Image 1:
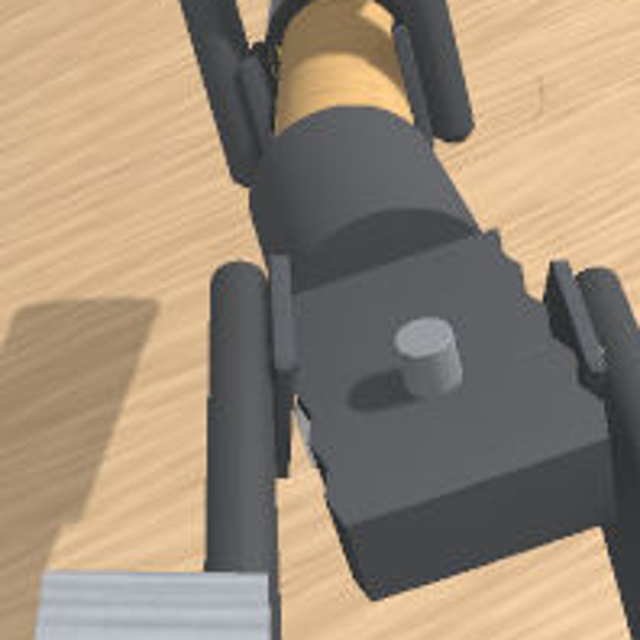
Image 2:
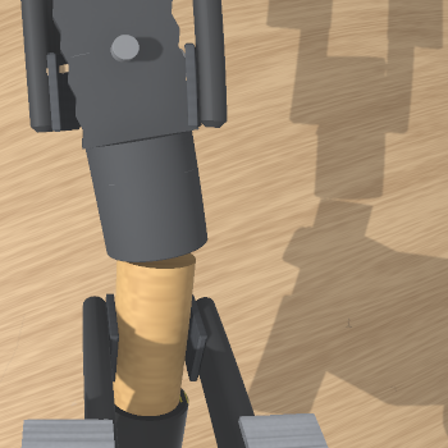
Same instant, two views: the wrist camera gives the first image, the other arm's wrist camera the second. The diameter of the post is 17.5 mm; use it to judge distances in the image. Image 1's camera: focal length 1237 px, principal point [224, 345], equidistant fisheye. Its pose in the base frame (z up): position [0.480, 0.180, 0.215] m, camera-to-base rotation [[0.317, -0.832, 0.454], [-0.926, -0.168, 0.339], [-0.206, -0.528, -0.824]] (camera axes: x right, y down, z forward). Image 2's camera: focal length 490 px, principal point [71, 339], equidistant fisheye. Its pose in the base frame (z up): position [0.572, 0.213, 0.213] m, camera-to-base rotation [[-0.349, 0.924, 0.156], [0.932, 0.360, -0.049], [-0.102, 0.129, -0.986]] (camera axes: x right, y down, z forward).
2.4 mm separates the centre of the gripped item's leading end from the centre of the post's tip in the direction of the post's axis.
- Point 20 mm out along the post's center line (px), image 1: [345, 278]
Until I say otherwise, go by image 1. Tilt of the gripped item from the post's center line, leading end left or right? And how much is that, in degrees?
12° left
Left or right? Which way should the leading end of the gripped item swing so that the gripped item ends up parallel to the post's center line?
Right
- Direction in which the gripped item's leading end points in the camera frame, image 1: [-0.13, -0.58, 0.81]
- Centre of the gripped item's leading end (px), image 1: [344, 192]
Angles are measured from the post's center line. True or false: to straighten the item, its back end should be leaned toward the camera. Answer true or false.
false
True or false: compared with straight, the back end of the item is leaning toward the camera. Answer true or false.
true
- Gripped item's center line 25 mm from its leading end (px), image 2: [137, 132]
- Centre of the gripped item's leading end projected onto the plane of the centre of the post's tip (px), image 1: [344, 181]
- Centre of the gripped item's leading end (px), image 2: [157, 245]
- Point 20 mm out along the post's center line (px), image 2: [161, 165]
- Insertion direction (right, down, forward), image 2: [0.00, 0.89, 0.46]
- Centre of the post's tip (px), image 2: [156, 255]
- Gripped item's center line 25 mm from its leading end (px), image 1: [398, 312]
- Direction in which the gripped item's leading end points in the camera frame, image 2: [0.21, 0.88, 0.43]
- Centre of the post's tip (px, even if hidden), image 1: [344, 180]
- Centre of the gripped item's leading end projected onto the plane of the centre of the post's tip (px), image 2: [156, 255]
